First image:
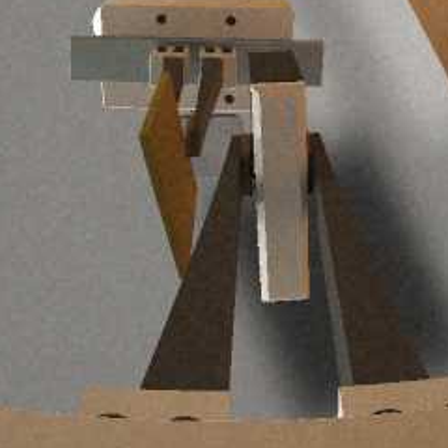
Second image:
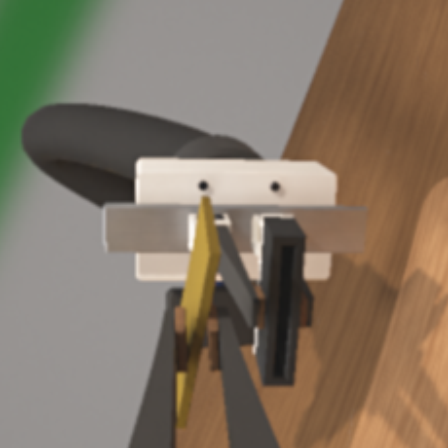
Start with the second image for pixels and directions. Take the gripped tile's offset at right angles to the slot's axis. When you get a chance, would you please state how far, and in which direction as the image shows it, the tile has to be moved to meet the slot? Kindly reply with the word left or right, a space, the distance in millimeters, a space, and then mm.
right 23.7 mm
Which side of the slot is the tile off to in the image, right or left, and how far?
Left, 23.7 mm
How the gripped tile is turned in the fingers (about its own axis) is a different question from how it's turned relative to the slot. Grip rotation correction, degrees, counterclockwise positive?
+13°
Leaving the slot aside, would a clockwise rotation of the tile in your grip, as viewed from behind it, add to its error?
Yes
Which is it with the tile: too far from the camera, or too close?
Too close to the camera, 23.1 mm.
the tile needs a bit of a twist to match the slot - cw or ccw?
ccw
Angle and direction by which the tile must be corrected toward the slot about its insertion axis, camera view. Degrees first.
9° counterclockwise
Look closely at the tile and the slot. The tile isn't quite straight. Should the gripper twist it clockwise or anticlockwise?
anticlockwise
